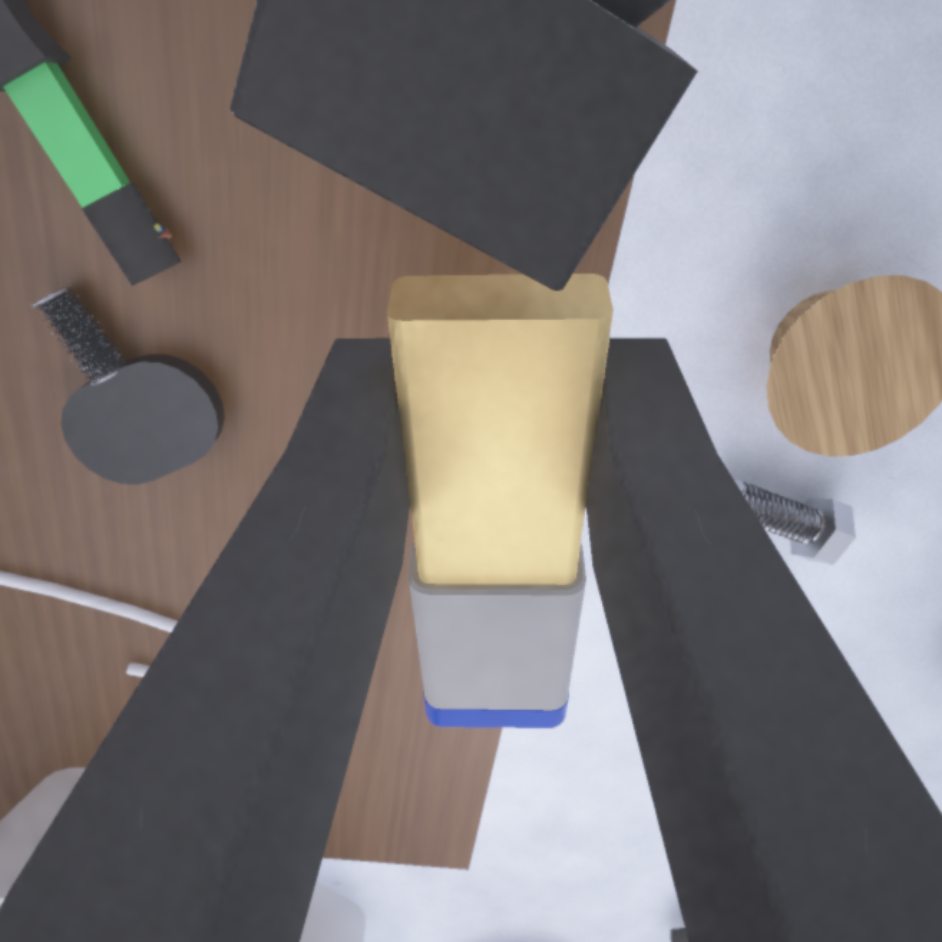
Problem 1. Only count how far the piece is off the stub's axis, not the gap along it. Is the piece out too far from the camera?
No
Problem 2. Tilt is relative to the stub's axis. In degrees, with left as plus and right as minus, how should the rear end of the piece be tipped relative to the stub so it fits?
+28°
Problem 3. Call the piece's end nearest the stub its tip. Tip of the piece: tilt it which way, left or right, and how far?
28° to the right
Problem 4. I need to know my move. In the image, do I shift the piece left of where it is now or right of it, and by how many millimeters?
Right of it, 7.8 mm
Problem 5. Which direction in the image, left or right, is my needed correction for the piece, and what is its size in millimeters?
Right, 7.8 mm
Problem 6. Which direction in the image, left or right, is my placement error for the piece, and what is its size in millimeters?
Left, 7.8 mm
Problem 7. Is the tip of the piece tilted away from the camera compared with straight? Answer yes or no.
no
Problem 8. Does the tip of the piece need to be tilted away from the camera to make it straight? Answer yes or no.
yes
